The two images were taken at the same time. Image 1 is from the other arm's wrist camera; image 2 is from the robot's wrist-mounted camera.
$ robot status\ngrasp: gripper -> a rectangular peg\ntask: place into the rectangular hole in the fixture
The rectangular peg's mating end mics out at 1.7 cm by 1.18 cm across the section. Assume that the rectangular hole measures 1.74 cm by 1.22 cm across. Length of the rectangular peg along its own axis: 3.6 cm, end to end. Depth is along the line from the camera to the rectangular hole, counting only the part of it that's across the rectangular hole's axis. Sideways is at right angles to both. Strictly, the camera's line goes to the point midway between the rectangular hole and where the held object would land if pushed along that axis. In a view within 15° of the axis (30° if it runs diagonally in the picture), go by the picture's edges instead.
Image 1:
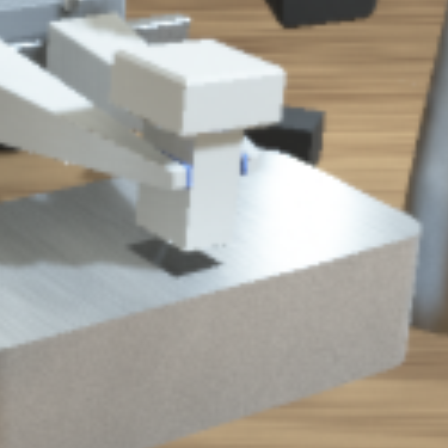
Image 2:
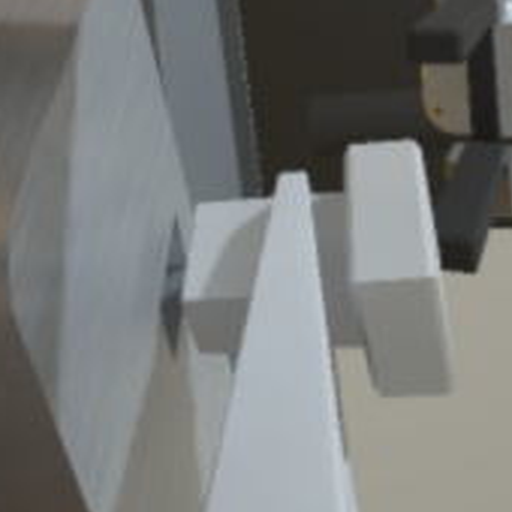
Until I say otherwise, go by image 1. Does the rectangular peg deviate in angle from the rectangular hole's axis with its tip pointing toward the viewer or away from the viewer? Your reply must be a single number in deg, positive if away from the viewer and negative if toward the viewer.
-3

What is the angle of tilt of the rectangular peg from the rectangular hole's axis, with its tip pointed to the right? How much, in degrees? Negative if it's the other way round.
-2
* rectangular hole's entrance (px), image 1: (173, 255)
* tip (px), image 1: (183, 234)
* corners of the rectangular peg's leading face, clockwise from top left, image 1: (135, 224), (181, 216), (232, 244), (184, 253)
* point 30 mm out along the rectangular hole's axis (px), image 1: (181, 113)
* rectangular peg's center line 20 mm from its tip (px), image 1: (191, 139)
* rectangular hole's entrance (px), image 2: (175, 285)
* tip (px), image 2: (197, 276)
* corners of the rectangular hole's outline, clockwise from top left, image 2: (175, 212), (188, 264), (174, 365), (159, 310)
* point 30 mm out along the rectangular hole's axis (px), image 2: (369, 278)
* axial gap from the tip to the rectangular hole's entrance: 4.0 mm
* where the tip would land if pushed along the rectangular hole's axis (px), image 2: (171, 277)
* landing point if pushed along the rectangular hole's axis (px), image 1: (182, 252)

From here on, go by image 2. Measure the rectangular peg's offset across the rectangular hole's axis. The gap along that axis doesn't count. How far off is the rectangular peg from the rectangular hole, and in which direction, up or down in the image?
1.2 mm up

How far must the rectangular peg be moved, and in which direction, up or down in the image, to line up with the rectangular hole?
1.2 mm down
